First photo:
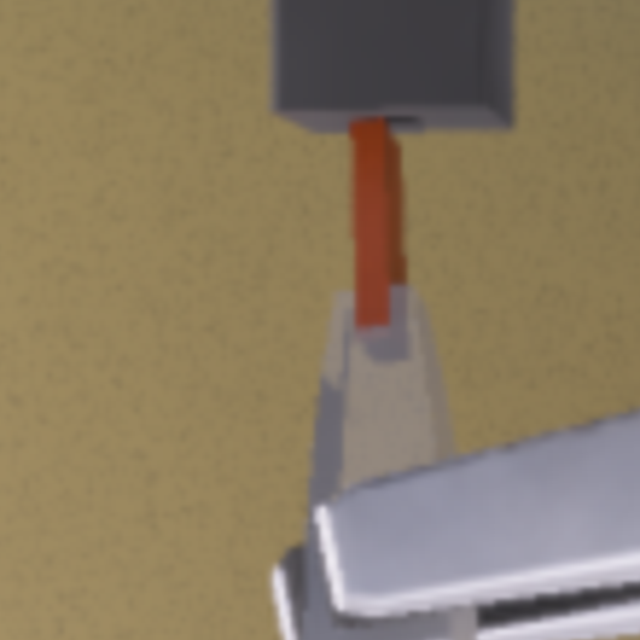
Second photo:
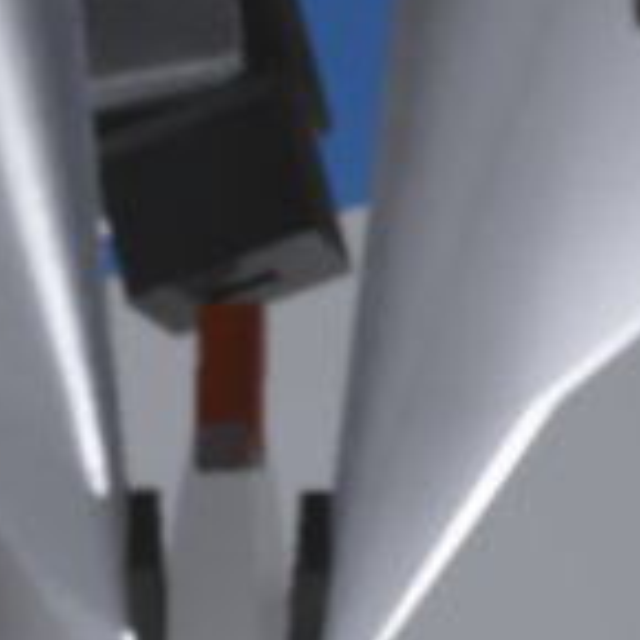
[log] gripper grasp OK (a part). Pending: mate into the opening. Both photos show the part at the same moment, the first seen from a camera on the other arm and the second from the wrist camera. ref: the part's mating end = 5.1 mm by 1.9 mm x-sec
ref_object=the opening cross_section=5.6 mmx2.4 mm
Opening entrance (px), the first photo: (396, 121)
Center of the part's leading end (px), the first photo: (376, 133)
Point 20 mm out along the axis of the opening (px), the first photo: (396, 475)
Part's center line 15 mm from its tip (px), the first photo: (384, 392)
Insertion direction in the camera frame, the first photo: [0.00, -1.00, 0.09]
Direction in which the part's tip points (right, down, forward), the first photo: [-0.04, -0.94, 0.35]
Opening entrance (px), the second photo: (242, 287)
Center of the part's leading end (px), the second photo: (231, 306)
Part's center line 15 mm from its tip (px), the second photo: (229, 498)
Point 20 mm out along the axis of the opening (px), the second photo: (309, 536)
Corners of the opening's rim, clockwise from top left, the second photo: (203, 295), (271, 270), (280, 278), (213, 303)
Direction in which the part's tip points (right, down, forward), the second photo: [0.01, -1.00, 0.07]
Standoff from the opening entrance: 0.08 cm
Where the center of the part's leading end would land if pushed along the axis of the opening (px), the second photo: (228, 296)
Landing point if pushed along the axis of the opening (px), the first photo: (376, 119)
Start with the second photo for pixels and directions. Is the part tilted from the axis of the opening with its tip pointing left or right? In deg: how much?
15° right
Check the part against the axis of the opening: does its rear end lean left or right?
Left
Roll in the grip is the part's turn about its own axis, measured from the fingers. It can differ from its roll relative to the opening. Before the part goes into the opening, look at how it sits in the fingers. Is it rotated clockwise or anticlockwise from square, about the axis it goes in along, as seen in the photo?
It's rotated anticlockwise from square.
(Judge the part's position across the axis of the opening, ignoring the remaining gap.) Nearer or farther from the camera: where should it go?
nearer
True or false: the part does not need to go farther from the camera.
True
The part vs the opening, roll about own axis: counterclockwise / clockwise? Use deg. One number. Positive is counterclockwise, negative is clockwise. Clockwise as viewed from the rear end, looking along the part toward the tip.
4
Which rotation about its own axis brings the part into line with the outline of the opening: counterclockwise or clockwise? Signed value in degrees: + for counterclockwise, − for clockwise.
-4
